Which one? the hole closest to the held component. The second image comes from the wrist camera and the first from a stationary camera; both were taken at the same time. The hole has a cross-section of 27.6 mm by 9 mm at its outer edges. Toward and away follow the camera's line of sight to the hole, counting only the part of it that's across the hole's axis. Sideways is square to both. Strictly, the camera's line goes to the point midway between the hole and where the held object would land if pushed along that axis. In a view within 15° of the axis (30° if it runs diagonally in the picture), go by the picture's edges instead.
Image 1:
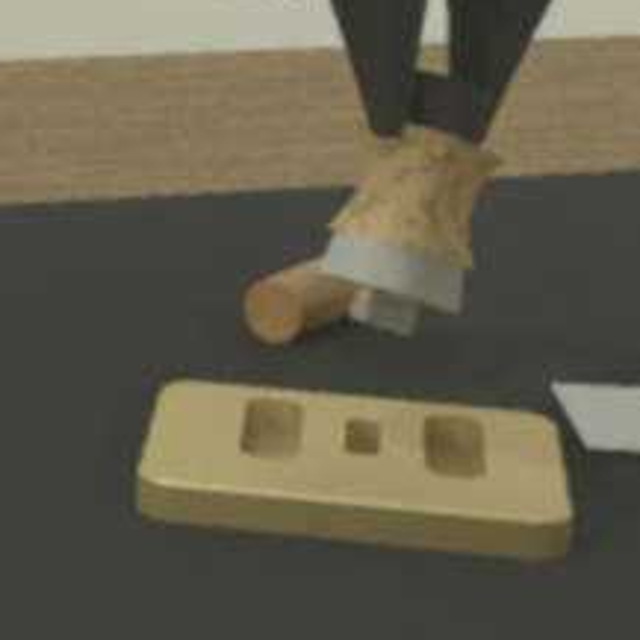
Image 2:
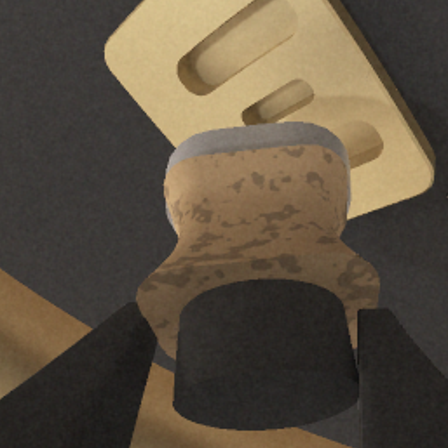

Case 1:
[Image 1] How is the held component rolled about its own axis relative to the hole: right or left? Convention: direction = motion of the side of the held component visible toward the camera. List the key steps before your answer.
Across its tip, its midline runs from (371, 323) to (389, 328)
Matched to the hole, that would run from (369, 323) to (390, 329)
So it's rolled about 34° left
So: left
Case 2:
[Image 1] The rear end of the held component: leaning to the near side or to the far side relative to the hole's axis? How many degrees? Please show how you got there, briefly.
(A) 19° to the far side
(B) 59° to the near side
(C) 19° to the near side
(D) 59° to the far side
If it were straight, the held component would be seen about 73° from end-on
It's seen about 92° from end-on
Its rear end leans 92 - 73 = 19° to the far side, so its tip points to the near side
So: A
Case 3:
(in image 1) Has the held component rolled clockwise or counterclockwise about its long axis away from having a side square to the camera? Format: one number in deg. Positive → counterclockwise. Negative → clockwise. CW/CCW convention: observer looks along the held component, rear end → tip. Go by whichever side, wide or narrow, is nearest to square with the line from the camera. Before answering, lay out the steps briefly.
Across its tip, its midline runs from (371, 323) to (389, 328)
Square to the camera, that would run from (369, 323) to (390, 329)
So it's rolled about 31° clockwise
So: -31
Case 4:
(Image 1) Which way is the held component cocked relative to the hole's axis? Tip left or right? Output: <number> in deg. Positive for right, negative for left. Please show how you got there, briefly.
Tip at (380, 326)
50 mm back along its center line: (430, 140)
If it were straight, that would be at (394, 138)
The difference has a component of 36.7 px right
At about 4.05 px/mm, that's 36.7 / 4.05 = 9.1 mm
Its rear end leans asin(9.1 / 50) = 10° that way, so its tip points left
So: -10
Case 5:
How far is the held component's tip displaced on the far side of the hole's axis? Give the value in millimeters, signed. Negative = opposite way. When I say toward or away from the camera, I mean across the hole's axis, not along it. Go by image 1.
4.8
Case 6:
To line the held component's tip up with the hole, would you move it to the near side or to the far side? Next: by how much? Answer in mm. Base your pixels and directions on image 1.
near side, 4.8 mm
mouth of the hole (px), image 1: (362, 436)
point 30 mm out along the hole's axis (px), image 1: (370, 326)
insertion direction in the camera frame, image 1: [-0.01, 0.97, 0.23]
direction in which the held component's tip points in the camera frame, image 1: [-0.27, 0.96, -0.04]
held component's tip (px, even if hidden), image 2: (257, 156)
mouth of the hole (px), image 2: (276, 106)
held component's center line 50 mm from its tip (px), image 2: (261, 318)
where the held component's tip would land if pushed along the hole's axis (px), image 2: (292, 105)
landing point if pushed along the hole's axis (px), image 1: (372, 431)
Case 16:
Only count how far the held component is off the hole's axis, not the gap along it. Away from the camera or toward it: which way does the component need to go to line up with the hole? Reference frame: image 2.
away
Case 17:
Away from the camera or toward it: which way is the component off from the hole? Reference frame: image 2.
toward
